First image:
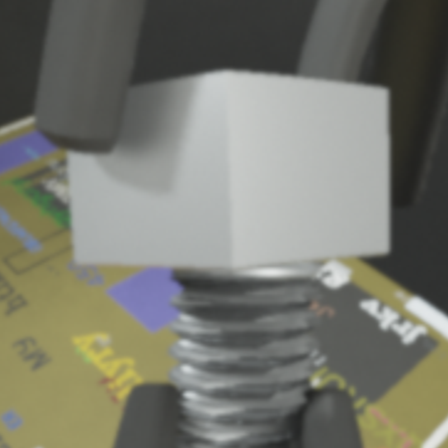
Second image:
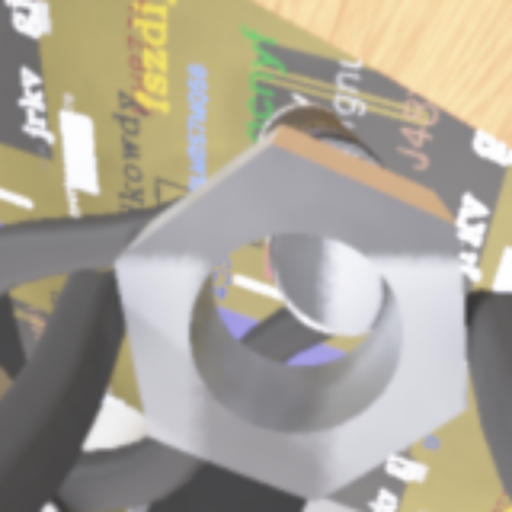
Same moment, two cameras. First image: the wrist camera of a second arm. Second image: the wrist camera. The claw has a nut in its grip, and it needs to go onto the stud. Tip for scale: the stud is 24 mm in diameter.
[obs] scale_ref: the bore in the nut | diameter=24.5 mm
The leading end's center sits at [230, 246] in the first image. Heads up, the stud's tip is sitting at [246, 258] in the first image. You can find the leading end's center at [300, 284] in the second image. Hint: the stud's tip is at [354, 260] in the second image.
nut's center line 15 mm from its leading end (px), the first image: [227, 138]
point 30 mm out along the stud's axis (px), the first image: [251, 65]
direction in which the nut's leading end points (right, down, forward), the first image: [0.03, 0.95, 0.32]
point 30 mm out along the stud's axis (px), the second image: [389, 342]
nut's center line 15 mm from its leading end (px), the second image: [297, 321]
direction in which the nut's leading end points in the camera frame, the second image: [0.02, -0.26, 0.97]
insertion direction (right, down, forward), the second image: [-0.06, -0.27, 0.96]
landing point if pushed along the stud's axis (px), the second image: [299, 279]
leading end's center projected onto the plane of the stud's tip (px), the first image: [230, 262]
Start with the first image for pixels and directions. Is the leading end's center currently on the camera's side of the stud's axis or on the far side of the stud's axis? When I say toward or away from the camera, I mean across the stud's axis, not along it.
camera's side
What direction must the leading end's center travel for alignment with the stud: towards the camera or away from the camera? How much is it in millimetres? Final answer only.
away, 8 mm
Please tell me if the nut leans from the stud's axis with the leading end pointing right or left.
right
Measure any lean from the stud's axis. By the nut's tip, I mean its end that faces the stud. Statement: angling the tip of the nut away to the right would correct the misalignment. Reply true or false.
false
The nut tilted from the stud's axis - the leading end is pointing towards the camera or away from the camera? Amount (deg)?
away, 3.6 deg
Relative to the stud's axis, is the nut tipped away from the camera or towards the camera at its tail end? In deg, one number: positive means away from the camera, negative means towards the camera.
-3.6
